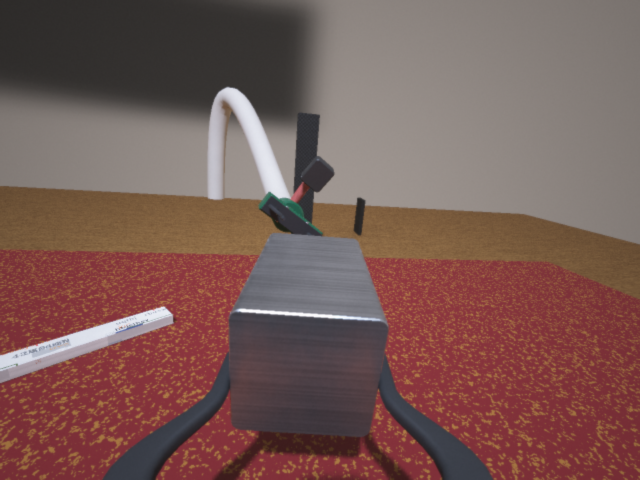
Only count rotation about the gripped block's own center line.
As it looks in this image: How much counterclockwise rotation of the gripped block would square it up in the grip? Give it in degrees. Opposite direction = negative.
5
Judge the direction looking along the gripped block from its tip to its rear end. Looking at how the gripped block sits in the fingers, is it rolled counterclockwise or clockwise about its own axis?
counterclockwise
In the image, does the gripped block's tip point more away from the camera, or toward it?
away
